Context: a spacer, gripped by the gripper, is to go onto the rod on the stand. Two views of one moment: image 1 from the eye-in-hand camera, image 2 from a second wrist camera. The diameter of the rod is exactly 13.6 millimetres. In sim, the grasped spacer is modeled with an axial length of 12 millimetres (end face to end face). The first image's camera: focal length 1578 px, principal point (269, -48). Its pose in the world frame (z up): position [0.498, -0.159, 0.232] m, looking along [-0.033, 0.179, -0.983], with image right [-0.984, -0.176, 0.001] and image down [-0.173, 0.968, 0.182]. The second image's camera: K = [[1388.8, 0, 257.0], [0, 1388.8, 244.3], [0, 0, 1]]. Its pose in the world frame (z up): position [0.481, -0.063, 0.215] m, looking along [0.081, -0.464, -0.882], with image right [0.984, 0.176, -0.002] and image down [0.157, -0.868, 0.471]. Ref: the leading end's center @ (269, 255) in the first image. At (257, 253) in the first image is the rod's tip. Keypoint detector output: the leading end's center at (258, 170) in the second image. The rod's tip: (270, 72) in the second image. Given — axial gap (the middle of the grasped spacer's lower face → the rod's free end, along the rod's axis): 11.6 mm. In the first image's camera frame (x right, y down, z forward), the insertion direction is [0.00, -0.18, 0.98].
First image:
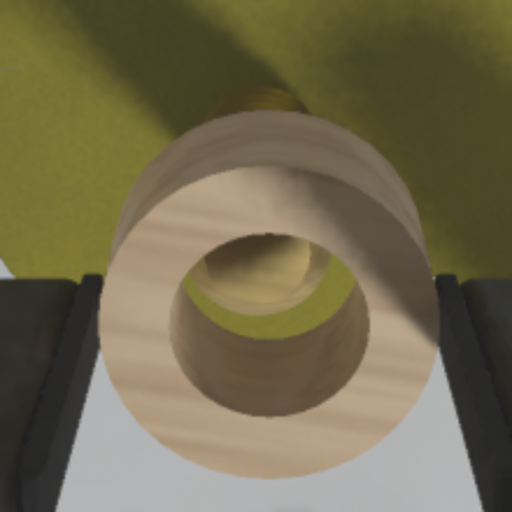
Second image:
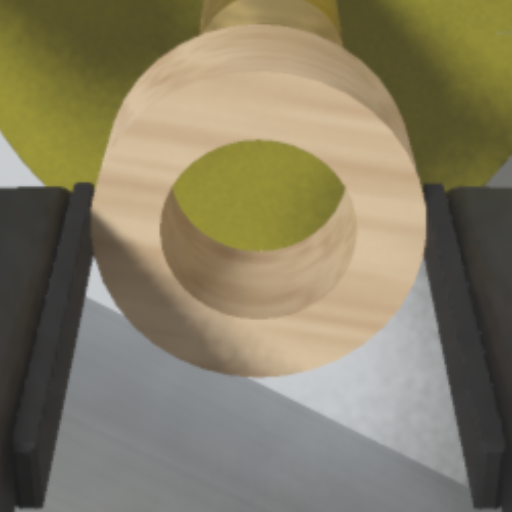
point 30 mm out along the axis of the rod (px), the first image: (254, 409)
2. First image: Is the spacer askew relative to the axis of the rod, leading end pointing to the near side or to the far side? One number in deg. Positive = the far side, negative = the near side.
-3
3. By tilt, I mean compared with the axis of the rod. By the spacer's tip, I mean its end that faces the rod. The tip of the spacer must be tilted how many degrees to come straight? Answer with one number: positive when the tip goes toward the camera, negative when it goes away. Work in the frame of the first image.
-3°
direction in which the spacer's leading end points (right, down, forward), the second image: [0.00, -0.42, 0.91]
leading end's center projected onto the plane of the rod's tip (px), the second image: (259, 117)
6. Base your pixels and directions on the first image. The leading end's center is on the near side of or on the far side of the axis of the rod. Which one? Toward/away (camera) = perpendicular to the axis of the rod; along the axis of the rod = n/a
near side
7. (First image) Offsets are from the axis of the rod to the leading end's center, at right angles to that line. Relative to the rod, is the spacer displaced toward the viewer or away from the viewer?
Toward the viewer
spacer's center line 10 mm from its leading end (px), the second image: (258, 219)
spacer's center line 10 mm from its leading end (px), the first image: (269, 311)
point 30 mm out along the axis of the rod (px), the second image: (273, 226)
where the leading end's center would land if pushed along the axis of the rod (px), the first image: (268, 207)
